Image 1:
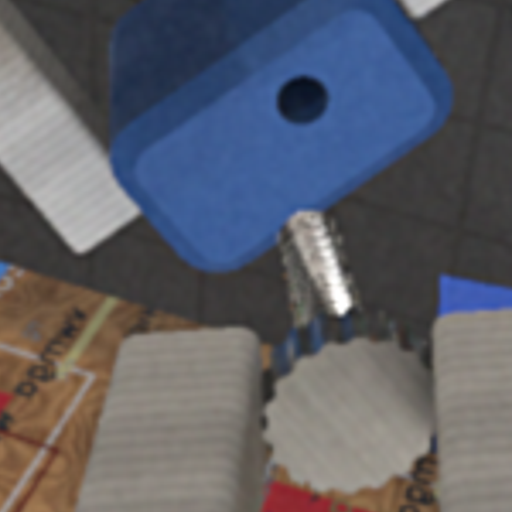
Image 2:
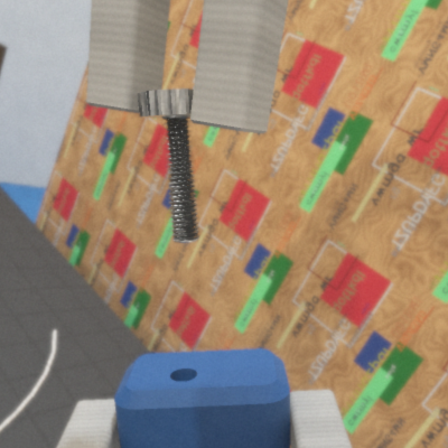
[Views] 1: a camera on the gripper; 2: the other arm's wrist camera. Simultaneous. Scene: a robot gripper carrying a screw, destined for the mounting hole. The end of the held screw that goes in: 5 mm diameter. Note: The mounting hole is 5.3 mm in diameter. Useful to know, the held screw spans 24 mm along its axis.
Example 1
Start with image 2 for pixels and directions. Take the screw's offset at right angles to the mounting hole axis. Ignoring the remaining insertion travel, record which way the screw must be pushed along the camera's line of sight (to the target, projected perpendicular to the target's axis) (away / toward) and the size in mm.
Away, 1.8 mm
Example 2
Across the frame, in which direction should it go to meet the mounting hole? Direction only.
left
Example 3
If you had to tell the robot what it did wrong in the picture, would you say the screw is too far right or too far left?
I'd say it's too far right.
